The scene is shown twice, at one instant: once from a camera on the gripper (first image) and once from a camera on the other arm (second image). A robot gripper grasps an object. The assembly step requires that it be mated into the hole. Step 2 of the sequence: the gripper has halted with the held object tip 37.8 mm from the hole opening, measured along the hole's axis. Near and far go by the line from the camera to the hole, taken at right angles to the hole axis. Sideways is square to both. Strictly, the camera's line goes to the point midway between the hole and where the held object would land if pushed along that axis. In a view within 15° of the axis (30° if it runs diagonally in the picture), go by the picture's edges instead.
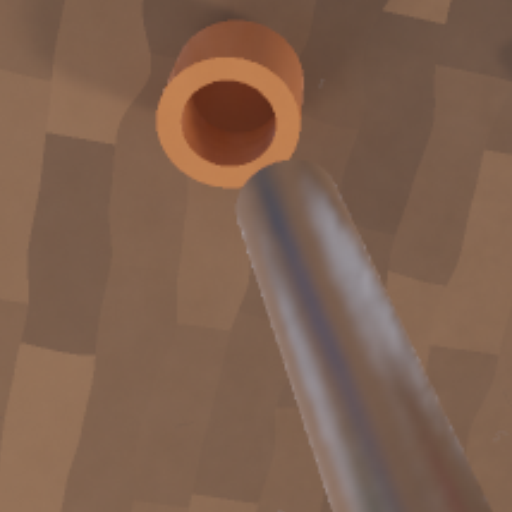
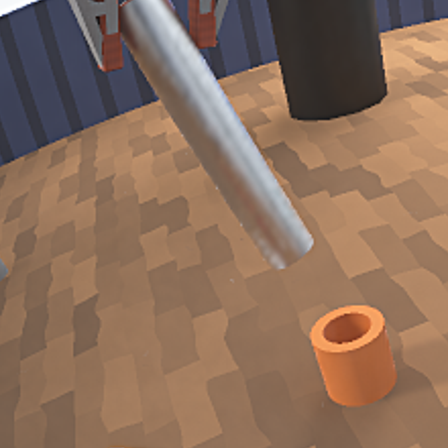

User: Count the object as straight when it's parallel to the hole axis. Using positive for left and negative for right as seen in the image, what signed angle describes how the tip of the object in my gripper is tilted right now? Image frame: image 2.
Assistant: -16°
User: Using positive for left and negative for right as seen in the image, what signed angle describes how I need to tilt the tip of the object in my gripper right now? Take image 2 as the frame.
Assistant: 16°
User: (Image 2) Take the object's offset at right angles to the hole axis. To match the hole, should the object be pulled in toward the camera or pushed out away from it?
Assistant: Pushed out
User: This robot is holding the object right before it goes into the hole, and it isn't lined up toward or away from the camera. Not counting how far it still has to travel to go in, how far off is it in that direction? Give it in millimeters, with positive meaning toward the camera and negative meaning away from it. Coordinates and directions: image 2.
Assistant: +5 mm
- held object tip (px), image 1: (287, 203)
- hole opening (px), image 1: (229, 123)
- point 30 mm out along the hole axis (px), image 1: (213, 188)
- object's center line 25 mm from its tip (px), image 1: (324, 294)
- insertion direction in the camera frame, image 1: [-0.15, -0.35, 0.93]
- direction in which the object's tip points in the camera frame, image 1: [-0.38, -0.46, 0.80]
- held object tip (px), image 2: (291, 252)
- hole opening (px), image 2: (347, 327)
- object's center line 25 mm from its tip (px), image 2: (251, 190)
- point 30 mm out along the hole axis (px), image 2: (328, 255)
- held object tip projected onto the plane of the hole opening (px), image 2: (318, 345)
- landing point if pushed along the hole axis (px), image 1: (294, 120)
